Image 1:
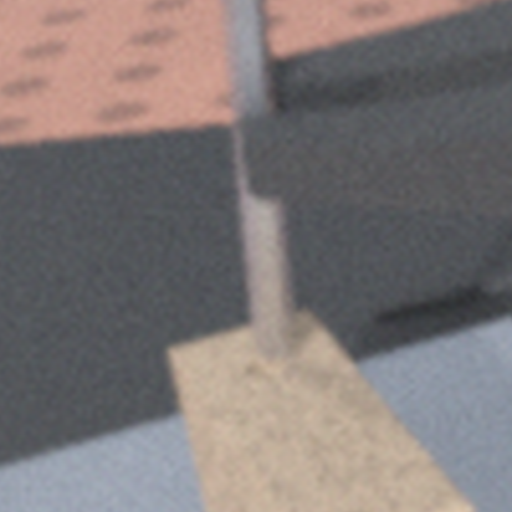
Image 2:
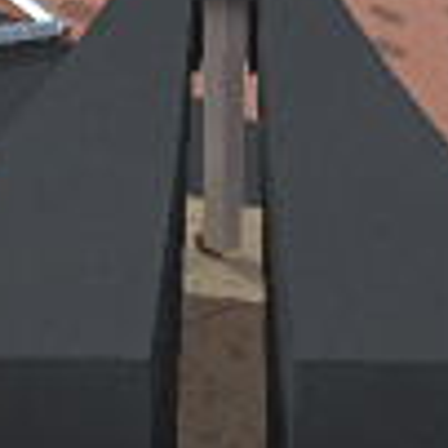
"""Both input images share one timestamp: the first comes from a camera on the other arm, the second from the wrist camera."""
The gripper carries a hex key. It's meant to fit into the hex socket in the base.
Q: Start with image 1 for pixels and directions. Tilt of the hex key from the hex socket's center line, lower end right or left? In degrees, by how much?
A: Left, 5°
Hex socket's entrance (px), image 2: [213, 245]
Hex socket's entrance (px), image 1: [267, 366]
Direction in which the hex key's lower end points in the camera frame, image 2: [-0.01, 0.91, 0.41]
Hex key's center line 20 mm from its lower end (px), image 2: [224, 119]
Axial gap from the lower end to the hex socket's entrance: 2 mm
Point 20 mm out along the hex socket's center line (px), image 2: [262, 125]
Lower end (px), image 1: [275, 351]

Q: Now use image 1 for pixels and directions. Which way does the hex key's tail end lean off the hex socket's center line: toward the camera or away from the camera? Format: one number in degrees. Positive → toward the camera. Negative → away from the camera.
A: 19

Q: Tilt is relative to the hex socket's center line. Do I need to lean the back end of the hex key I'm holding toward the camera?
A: No.

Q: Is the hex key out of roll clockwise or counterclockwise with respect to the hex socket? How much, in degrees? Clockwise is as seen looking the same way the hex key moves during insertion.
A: Hard to tell from this view: somewhere between 36° clockwise and 5° clockwise. I'd look again from closer, or from another side.
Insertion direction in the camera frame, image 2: [-0.34, 0.89, 0.31]
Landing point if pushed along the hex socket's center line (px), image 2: [218, 253]
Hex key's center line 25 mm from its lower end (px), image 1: [264, 225]
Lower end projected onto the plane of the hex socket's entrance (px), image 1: [278, 362]
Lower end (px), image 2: [223, 242]
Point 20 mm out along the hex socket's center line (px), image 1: [242, 245]
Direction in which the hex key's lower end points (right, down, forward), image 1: [-0.06, 0.71, 0.70]
